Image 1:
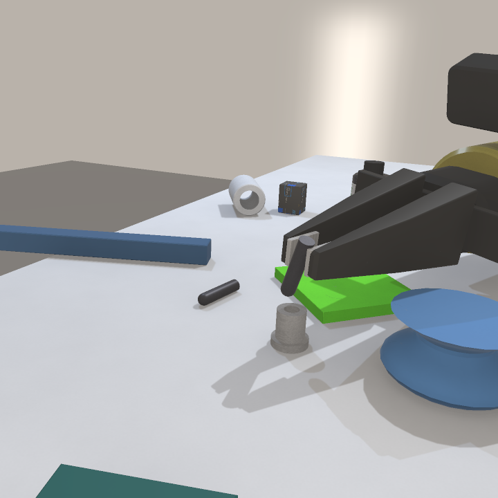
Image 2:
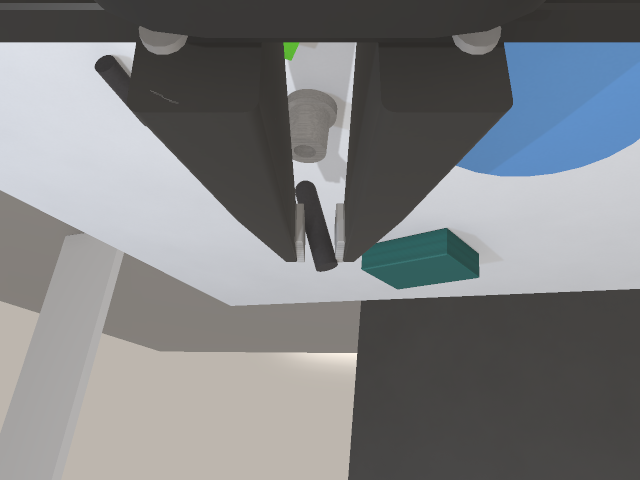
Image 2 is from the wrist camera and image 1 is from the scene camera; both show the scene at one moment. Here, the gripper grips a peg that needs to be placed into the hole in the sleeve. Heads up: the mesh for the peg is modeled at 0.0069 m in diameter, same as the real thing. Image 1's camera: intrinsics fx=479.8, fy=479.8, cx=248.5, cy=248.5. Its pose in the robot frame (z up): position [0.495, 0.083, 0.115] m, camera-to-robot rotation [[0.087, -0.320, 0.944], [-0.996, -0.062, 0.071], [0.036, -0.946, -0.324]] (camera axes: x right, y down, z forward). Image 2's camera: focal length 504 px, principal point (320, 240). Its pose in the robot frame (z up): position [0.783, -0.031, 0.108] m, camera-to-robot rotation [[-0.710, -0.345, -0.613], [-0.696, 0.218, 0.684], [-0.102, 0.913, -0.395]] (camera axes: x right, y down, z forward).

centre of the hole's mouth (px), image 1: (291, 309)
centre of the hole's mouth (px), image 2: (304, 151)
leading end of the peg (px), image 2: (303, 182)
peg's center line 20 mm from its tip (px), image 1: (299, 259)
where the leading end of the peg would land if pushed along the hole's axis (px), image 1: (284, 312)
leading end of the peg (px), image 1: (286, 294)
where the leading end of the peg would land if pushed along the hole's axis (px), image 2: (306, 159)
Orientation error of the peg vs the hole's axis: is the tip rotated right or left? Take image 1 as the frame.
left
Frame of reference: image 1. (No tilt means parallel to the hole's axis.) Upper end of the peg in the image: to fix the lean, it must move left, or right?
left
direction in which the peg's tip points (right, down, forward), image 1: [-0.24, 0.79, 0.57]
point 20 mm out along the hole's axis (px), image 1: (294, 268)
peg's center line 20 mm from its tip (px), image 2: (318, 237)
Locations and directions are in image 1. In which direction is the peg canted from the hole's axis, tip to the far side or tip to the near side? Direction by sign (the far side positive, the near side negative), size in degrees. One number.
15
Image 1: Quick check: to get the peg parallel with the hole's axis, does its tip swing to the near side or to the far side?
near side
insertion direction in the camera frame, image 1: [-0.04, 0.95, 0.32]
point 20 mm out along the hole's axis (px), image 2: (297, 206)
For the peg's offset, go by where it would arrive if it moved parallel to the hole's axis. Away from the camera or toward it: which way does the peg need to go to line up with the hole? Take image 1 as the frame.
away
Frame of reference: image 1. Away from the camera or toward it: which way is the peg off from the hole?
toward
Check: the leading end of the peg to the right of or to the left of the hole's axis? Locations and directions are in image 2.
right
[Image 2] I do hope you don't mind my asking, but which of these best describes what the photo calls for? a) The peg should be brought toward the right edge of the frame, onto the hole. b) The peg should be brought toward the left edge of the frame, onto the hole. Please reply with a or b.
b
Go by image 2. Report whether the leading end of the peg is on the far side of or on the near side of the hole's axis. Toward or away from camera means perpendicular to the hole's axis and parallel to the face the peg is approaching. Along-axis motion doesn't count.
far side
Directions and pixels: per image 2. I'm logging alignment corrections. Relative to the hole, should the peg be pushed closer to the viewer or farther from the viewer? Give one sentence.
It should be pushed closer to the viewer.
